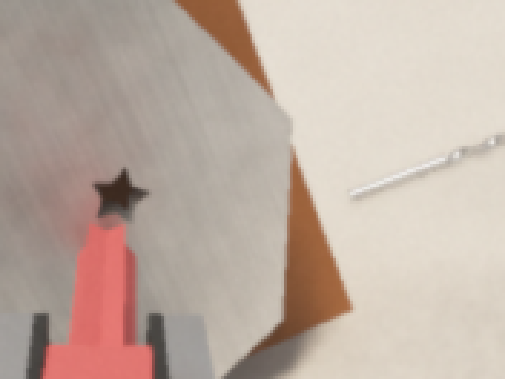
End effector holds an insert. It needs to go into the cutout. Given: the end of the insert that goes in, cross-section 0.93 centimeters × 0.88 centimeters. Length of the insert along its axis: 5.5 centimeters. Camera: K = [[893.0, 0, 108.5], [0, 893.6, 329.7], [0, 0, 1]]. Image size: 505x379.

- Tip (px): (107, 245)
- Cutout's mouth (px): (119, 197)
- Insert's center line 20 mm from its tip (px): (103, 308)
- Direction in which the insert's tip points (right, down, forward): [0.02, -0.53, 0.85]
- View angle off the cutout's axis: 20.1 deg
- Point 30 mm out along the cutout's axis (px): (142, 275)
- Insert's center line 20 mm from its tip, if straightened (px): (119, 299)
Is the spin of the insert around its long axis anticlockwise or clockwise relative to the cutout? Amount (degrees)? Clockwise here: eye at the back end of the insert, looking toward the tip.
25.5 deg clockwise
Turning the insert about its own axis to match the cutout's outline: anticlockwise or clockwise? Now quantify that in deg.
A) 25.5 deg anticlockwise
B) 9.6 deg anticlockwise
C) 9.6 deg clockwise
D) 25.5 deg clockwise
A
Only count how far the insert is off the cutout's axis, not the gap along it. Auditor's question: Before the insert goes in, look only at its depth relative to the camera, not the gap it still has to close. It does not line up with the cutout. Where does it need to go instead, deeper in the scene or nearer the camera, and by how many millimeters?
Nearer the camera, 7 mm
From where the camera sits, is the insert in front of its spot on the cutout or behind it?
behind
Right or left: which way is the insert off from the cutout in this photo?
It's off to the left.
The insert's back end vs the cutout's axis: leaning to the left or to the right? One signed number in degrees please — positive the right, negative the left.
-7.3
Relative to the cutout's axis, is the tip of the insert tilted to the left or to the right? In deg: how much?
7.3 deg right
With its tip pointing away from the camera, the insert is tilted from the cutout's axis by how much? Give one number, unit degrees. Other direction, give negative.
-2.6
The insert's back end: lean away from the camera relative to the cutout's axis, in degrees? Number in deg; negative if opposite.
+2.6
